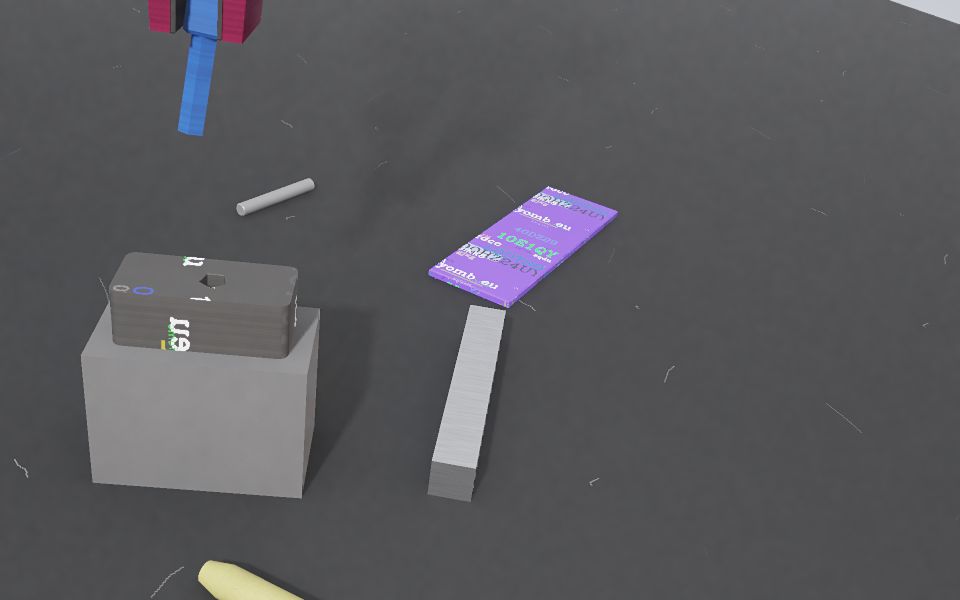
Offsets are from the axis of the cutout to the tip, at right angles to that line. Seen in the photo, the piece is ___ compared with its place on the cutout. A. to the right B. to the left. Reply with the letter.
B

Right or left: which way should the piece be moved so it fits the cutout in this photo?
right

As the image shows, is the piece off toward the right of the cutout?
No

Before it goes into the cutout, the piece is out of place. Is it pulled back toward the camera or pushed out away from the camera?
Pushed out

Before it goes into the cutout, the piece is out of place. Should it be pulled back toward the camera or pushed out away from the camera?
Pulled back

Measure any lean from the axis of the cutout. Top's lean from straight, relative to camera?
13° away from the camera.

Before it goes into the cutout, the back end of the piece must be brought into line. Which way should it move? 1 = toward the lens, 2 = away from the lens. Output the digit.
1

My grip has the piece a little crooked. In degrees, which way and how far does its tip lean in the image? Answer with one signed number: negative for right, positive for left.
9°

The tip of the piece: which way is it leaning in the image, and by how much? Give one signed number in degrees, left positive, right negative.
9°

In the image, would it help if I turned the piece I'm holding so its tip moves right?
Yes
